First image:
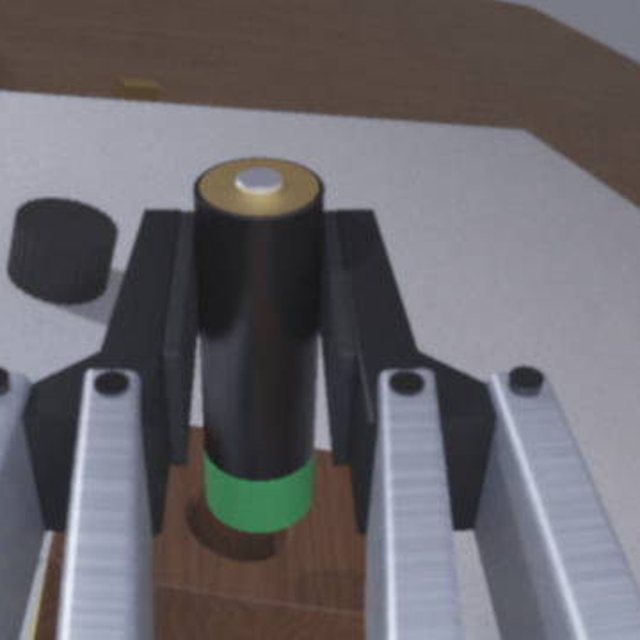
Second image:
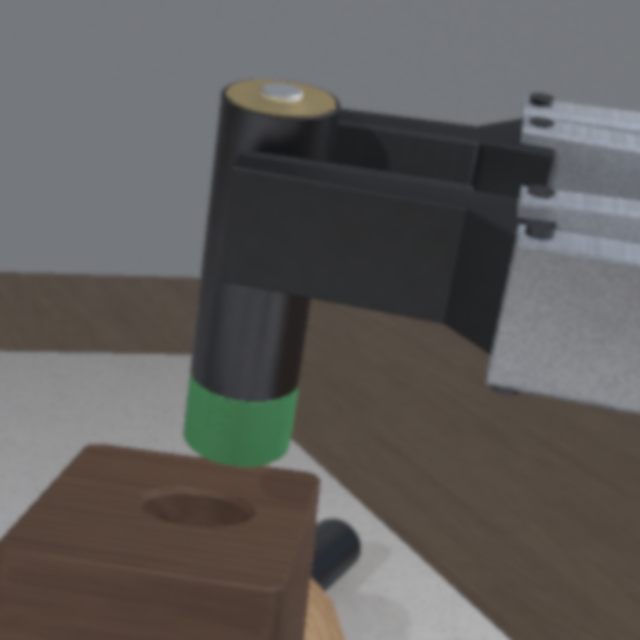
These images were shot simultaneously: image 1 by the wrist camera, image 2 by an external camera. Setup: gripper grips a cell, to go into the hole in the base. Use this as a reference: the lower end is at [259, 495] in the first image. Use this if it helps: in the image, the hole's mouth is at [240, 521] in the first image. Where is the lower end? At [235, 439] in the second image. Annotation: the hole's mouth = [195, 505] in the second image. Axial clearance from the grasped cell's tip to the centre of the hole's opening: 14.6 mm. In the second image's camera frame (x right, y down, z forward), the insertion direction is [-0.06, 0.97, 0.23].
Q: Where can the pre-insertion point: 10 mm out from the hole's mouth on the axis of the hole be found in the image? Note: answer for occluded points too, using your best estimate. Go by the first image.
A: [251, 488]
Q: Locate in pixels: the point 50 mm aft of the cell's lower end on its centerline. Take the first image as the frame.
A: [259, 289]
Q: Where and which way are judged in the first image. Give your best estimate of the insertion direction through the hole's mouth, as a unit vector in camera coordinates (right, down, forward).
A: [-0.25, 0.91, 0.32]
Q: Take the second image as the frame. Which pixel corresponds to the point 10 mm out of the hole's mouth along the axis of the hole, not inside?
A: [199, 457]
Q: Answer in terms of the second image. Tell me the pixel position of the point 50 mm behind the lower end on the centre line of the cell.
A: [266, 203]
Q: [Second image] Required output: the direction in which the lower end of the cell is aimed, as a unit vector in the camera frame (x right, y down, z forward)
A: [-0.06, 0.88, 0.47]
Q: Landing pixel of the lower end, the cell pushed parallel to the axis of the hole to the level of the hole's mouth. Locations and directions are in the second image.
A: [229, 510]
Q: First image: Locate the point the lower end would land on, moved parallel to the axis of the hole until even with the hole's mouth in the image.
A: [242, 543]
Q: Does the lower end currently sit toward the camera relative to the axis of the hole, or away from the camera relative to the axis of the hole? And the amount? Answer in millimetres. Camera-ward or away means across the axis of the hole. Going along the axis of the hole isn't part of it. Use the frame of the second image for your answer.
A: toward, 0.5 mm
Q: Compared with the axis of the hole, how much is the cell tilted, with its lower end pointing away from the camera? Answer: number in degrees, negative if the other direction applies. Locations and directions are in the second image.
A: 15
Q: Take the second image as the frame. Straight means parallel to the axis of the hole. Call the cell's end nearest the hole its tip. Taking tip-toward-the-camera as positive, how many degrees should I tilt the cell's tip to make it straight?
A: 15 degrees
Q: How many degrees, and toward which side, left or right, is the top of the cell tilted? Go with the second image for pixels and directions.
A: 2 degrees, right
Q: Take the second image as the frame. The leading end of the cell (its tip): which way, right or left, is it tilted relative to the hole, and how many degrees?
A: Left, 2°
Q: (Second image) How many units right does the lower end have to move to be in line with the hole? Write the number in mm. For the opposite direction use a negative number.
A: -6.8
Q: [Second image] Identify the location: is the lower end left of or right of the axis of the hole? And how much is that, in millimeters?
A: right, 6.8 mm
